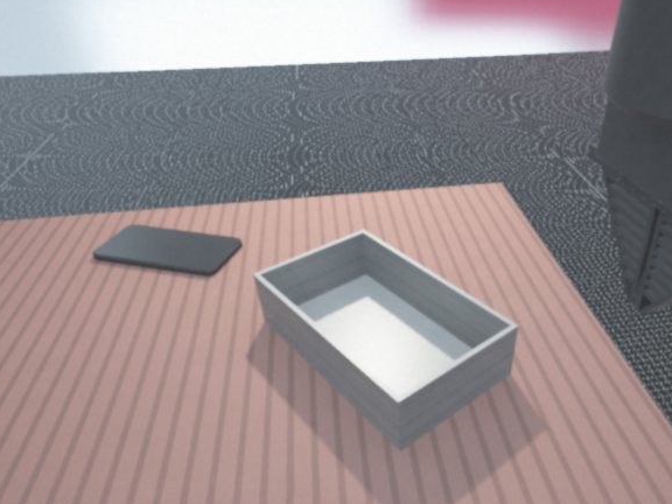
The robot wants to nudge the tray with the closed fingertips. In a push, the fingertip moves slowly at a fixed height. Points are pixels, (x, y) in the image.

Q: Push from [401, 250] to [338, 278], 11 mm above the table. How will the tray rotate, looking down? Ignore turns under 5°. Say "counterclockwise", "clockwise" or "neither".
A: counterclockwise
